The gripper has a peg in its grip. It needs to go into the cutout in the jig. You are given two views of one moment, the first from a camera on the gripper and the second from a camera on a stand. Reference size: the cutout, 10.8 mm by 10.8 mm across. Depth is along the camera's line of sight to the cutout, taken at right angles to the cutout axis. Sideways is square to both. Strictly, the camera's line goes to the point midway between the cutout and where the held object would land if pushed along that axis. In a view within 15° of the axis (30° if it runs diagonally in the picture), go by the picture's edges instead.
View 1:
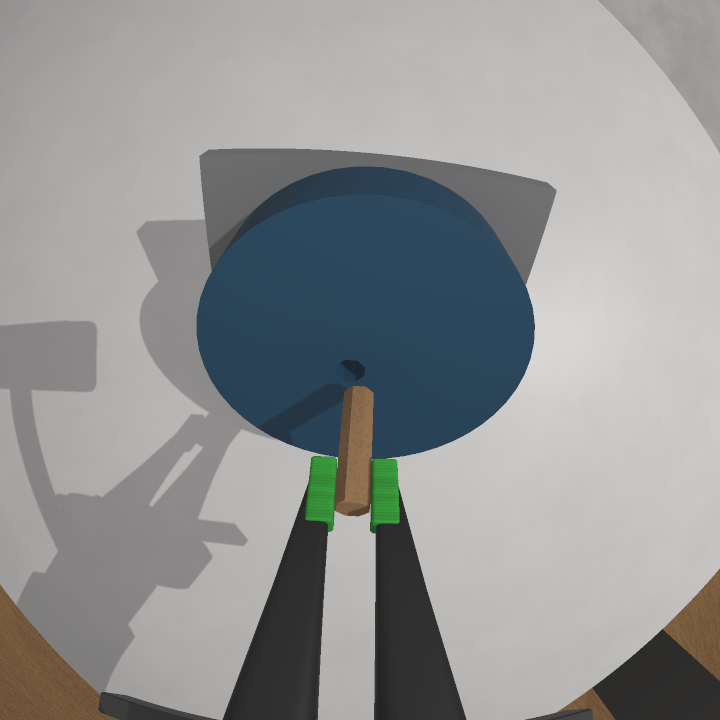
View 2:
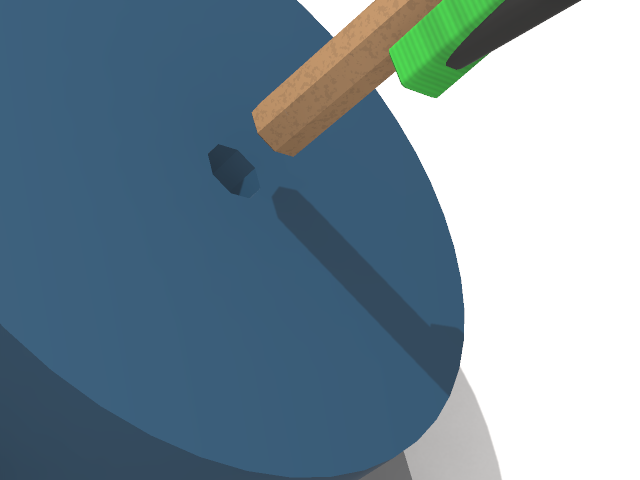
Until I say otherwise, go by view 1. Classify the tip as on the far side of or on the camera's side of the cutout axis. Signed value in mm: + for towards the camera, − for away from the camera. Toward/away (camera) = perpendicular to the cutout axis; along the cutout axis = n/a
-3.6
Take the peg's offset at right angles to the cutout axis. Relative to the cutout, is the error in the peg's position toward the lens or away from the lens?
Away from the lens
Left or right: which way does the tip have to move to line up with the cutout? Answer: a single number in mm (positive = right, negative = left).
-3.6
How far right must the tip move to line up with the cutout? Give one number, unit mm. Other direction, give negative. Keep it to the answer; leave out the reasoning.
-3.6
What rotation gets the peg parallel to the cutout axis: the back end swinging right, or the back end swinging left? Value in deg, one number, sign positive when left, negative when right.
-1
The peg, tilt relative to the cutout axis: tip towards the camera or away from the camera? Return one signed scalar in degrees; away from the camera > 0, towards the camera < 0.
-1
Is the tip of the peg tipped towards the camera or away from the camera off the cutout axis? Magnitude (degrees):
1° towards
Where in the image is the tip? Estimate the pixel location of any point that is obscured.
(358, 395)
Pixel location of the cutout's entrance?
(350, 370)
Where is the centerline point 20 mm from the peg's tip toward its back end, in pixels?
(356, 440)
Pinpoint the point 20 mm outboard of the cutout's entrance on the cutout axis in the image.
(347, 411)
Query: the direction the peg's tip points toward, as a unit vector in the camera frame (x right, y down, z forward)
[0.04, -0.70, 0.71]
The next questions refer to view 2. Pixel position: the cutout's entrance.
(234, 171)
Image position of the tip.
(275, 130)
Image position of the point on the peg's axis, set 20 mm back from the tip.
(352, 63)
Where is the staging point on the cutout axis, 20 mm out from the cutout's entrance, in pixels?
(306, 104)
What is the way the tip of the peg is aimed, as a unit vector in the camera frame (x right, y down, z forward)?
[-0.67, 0.51, 0.55]
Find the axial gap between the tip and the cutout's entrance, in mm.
8.8
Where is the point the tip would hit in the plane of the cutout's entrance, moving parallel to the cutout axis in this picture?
(245, 159)
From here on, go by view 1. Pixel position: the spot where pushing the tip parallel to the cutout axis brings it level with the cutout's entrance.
(359, 378)
